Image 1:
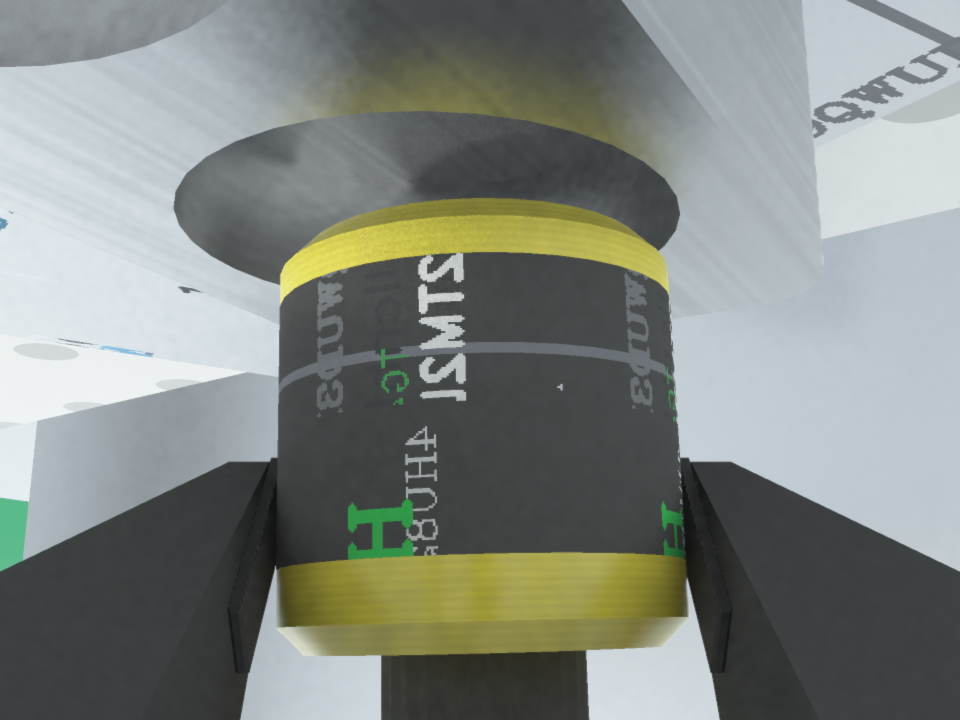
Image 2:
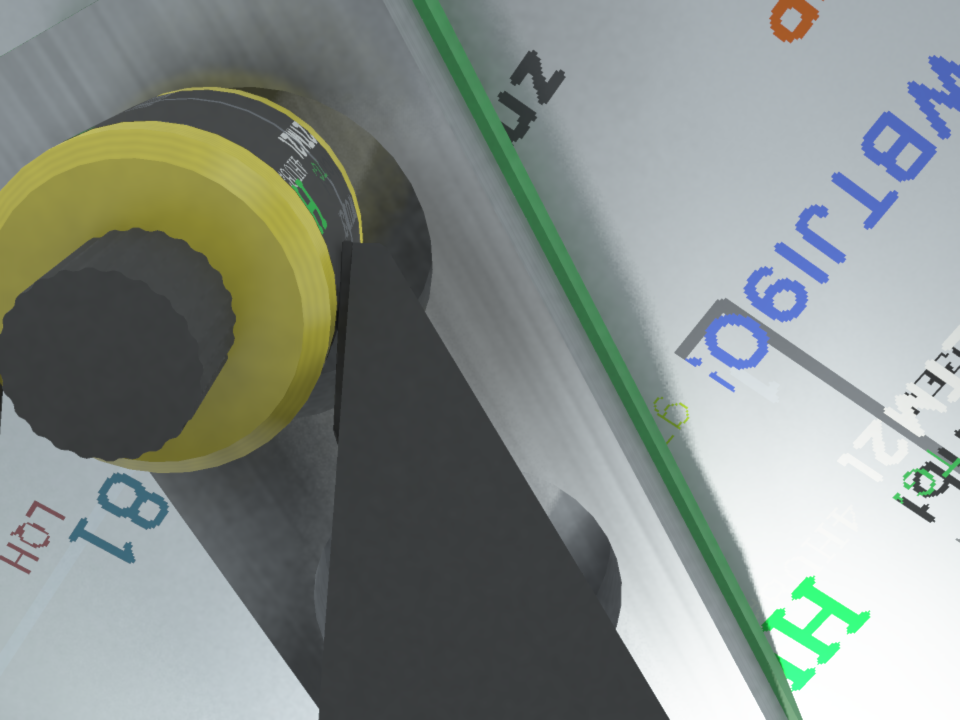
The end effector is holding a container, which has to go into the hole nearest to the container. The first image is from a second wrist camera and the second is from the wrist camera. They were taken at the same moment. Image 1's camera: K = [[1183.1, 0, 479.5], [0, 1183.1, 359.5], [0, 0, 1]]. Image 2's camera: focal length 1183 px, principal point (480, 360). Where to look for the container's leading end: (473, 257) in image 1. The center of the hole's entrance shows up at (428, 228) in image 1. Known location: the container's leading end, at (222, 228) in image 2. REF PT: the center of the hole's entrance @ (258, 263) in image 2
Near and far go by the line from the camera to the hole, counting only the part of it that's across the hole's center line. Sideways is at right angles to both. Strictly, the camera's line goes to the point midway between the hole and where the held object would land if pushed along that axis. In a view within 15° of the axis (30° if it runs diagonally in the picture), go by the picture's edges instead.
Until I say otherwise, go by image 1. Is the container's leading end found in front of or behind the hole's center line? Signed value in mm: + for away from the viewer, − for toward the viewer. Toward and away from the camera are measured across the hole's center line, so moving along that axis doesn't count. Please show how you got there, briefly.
Image 1: leading end at (473, 257), hole at (428, 228)
Image 2: leading end at (222, 228), hole at (258, 263)
Let g be the gap along the axis, d the offset away from image 1's camera, and s the offset to the right in image 1
s ≈ 3.6 mm
In image 1 it looks 2.3 mm out along the axis: 0.93 g + 0.37 d - 0.01 s = 2.3
In image 2 it looks -1.6 mm out along the axis: 0.35 g - 0.84 d + 0.42 s = -1.6
Solving: g = 0.9 mm, d = 4.1 mm
Answer: 4.1
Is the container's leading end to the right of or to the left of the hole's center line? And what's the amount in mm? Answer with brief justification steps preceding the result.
Leading end at (473, 257), hole at (428, 228)
Gap along the axis ≈ 0.9 mm
Pushed straight in, it lands at (473, 247)
Its miss has a component of 45.0 px to the right
Scale that way ≈ 12.64 px/mm
Offset = 45.0 / 12.64 = 3.6 mm
Answer: right, 3.6 mm
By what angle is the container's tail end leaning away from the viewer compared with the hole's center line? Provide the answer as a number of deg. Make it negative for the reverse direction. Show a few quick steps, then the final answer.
Leading end at (473, 257)
30 mm back along its center line: (483, 639)
If it were straight, that would be at (473, 639)
The difference has a component of 0.9 px away from the viewer
At about 0.65 px/mm, that's 0.9 / 0.65 = 1.4 mm
Its tail end leans asin(1.4 / 30) = 3° that way, so its leading end points toward the viewer
Answer: 3
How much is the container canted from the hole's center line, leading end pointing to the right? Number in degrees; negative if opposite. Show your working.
Leading end at (473, 257)
30 mm back along its center line: (483, 639)
If it were straight, that would be at (473, 639)
The difference has a component of 10.5 px to the right
At about 13.44 px/mm, that's 10.5 / 13.44 = 0.8 mm
Its tail end leans asin(0.8 / 30) = 2° that way, so its leading end points to the left
Answer: -2
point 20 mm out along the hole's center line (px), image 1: (425, 483)
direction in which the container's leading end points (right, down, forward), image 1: [-0.02, -0.97, 0.22]
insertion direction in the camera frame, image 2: [-0.02, -0.39, 0.92]
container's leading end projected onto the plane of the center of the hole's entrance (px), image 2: (224, 226)
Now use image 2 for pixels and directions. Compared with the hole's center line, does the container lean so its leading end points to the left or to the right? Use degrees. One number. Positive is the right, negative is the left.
3
